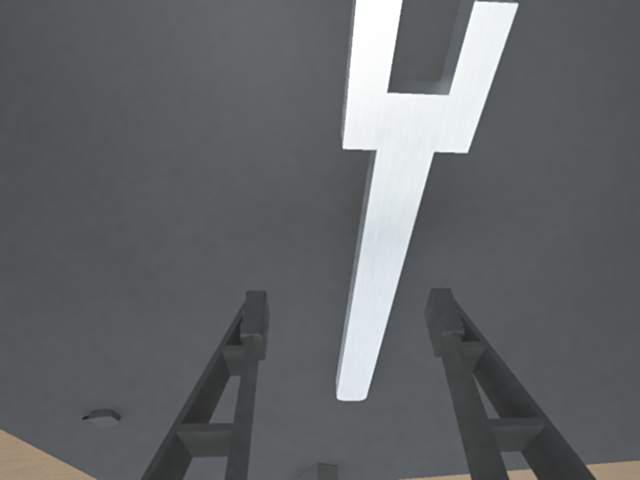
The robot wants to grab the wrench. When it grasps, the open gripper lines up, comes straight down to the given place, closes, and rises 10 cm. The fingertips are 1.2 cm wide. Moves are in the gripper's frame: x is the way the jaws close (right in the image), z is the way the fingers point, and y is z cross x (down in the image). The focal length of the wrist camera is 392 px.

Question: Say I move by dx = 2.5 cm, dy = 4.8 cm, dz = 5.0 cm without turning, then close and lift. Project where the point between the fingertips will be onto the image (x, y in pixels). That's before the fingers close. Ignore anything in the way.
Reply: (384, 282)

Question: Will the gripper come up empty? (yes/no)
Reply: yes
